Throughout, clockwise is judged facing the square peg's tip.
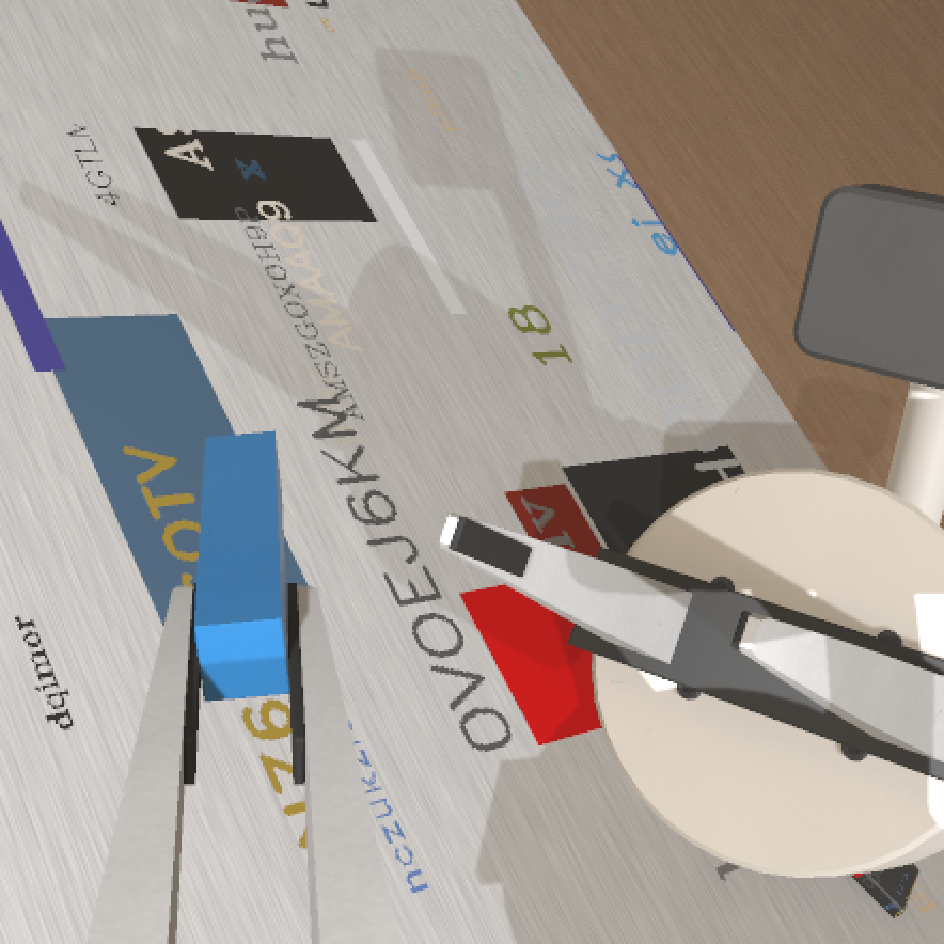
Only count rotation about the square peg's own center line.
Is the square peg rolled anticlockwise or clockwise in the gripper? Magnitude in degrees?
clockwise, 6 deg
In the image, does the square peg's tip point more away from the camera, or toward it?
away
